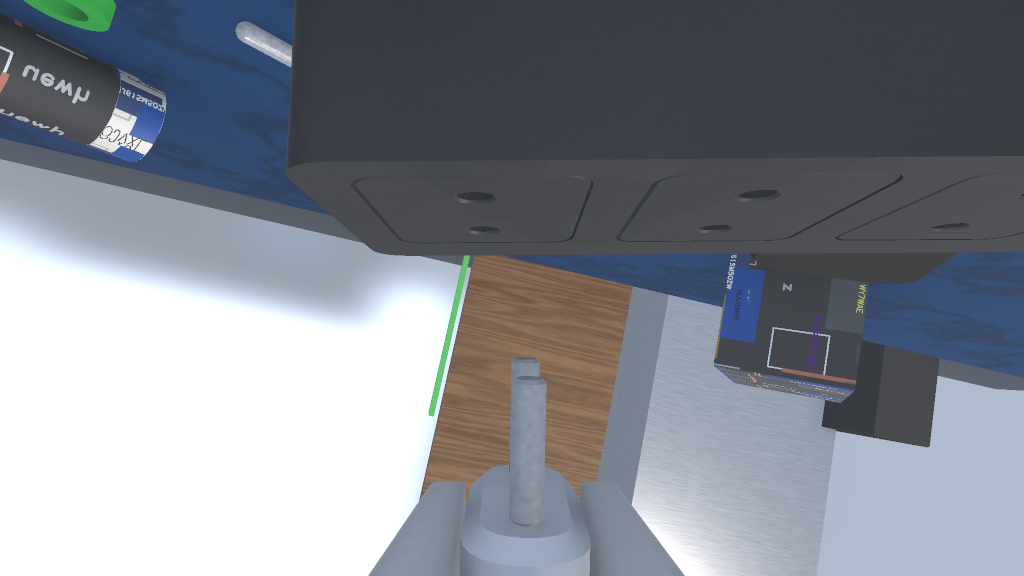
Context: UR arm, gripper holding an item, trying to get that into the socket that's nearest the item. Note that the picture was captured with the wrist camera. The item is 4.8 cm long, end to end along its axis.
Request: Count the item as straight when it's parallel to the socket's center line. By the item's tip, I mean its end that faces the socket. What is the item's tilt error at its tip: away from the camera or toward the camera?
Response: The tip is off by 9° toward the camera.
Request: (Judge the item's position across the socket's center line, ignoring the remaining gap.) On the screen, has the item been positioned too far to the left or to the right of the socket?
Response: It has been positioned too far to the right.
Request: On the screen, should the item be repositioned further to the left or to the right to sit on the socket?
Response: It should be repositioned further to the left.
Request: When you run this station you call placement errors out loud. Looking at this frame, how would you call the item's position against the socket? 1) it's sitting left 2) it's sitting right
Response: 2
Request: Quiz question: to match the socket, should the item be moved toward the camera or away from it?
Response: Away from it
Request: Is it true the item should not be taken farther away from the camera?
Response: No
